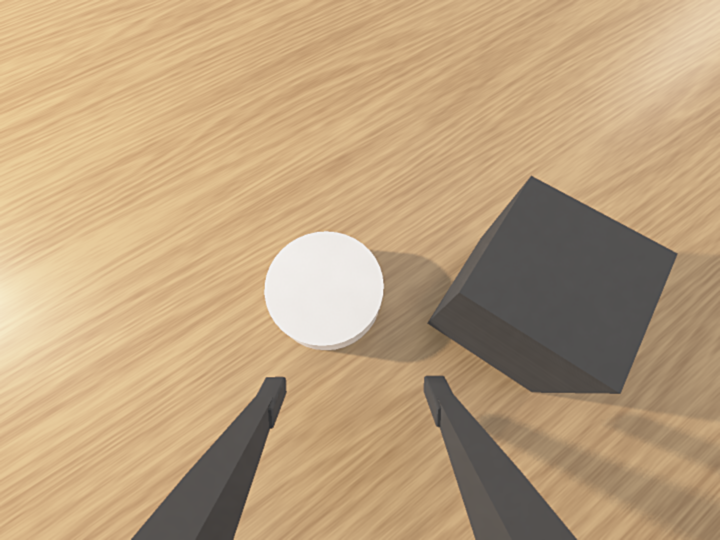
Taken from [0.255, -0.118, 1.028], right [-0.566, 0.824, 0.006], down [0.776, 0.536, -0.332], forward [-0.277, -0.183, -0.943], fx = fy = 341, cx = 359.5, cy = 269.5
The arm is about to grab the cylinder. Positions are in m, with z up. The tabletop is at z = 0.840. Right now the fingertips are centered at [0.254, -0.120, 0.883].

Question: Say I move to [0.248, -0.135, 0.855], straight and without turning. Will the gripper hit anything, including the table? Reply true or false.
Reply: false
